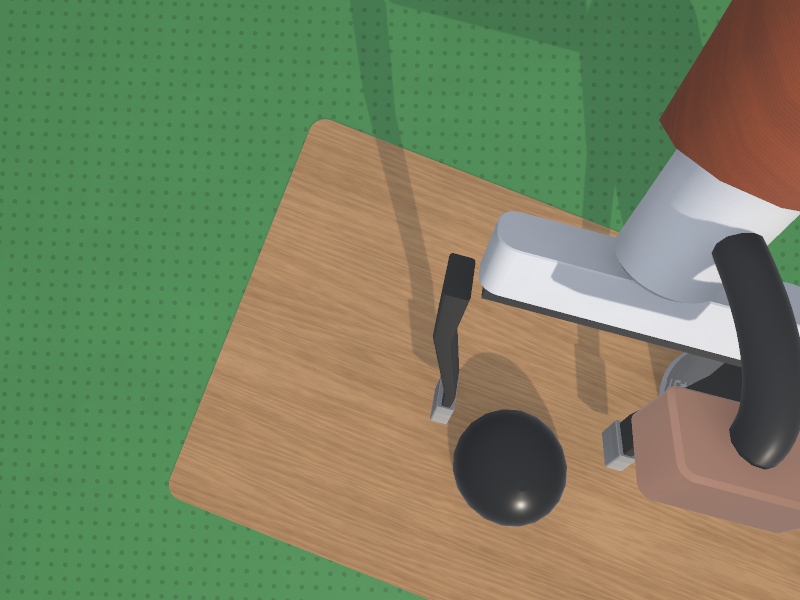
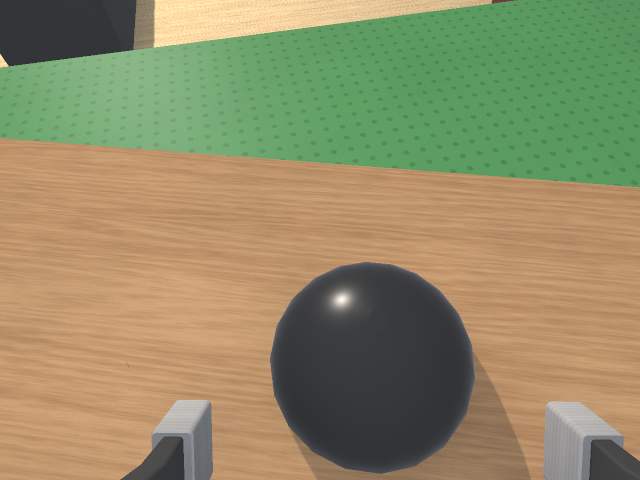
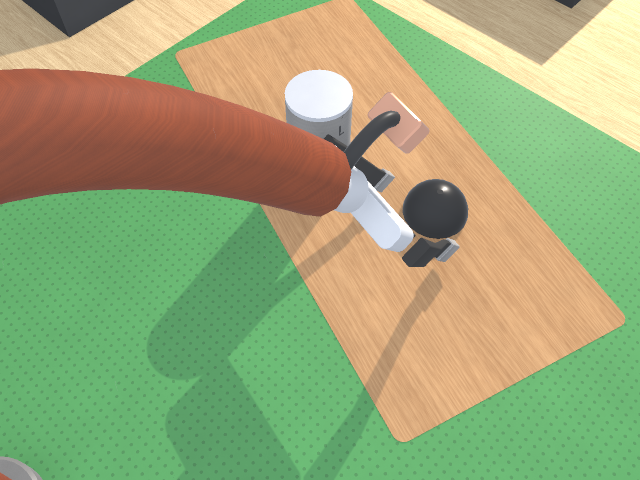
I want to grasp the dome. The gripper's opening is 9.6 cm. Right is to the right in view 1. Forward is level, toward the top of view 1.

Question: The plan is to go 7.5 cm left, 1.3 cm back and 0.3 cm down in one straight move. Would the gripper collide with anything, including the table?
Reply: Yes
